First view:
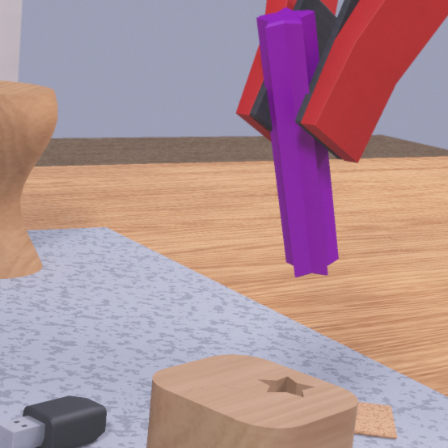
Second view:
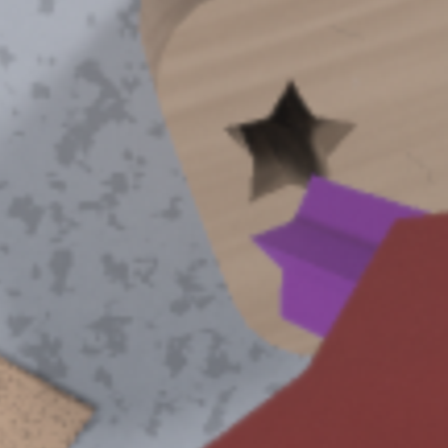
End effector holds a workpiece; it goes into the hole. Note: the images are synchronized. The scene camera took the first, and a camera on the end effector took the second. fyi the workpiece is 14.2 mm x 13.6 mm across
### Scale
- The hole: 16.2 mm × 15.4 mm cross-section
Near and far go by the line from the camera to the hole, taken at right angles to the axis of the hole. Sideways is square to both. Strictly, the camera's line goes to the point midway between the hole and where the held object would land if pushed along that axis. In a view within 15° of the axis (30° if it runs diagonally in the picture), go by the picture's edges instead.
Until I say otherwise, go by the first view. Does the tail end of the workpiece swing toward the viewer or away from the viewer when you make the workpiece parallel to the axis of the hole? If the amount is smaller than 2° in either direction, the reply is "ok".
away
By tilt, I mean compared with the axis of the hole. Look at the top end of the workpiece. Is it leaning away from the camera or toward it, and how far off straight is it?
Toward the camera, 17 degrees
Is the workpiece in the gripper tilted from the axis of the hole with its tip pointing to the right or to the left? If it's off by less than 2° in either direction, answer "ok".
right
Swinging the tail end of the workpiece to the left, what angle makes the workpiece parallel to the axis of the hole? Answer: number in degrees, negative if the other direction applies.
-11
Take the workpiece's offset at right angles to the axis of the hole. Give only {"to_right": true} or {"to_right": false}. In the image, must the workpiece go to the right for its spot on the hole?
{"to_right": false}
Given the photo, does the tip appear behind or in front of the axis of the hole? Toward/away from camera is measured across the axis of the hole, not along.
behind
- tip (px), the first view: (312, 266)
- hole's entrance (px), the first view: (286, 386)
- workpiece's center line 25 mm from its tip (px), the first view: (303, 184)
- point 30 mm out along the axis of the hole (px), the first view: (298, 281)
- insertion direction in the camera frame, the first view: [-0.08, 0.97, 0.22]
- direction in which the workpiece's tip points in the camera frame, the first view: [0.16, 0.87, 0.46]
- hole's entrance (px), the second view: (290, 147)
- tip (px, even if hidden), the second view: (313, 248)
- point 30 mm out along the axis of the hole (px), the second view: (343, 236)
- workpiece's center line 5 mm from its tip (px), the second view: (340, 259)
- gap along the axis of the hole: 34.1 mm
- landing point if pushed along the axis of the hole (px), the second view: (259, 144)
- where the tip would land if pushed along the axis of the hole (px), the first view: (298, 385)
